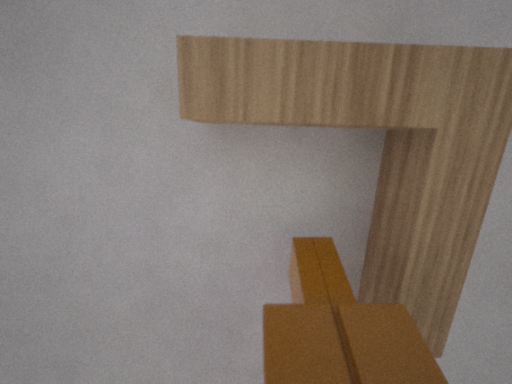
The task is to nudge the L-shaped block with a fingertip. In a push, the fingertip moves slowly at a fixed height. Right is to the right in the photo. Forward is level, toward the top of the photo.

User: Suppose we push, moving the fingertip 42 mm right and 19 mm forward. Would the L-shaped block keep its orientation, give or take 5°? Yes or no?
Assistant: No

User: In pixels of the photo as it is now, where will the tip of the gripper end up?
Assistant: (428, 208)
